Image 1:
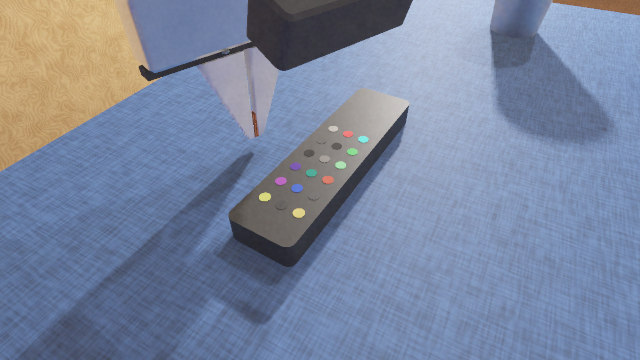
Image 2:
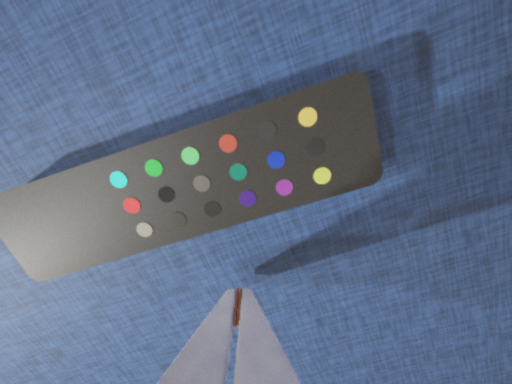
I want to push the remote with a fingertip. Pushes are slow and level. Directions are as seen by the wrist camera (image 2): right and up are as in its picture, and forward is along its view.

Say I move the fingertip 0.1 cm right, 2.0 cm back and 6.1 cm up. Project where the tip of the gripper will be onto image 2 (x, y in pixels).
[239, 173]

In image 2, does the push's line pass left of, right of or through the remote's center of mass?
Right of it

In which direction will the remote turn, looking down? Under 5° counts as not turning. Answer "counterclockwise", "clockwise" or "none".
counterclockwise

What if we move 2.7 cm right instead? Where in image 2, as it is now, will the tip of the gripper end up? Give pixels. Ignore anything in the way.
[290, 291]
